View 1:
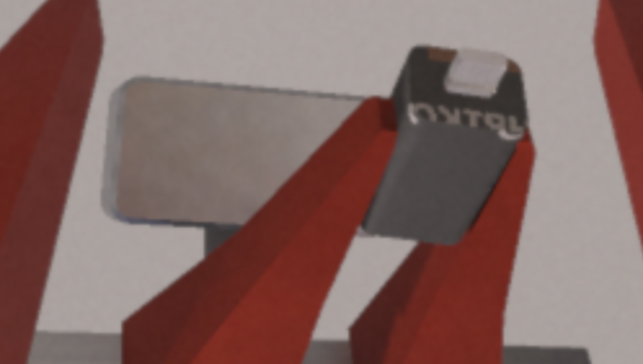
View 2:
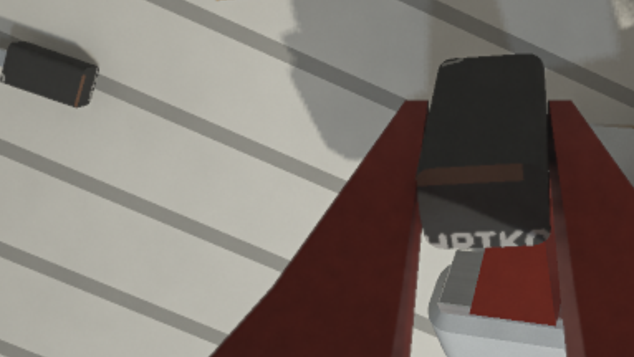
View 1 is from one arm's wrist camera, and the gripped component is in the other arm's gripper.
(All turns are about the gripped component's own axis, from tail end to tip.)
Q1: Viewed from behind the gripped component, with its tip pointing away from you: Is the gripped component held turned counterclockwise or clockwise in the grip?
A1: counterclockwise
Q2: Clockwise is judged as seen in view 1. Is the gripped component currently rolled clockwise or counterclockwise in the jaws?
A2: clockwise
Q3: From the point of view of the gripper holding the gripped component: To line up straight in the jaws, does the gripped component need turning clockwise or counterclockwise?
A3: clockwise
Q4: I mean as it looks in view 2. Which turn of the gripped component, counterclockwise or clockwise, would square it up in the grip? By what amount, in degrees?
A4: 6 degrees clockwise
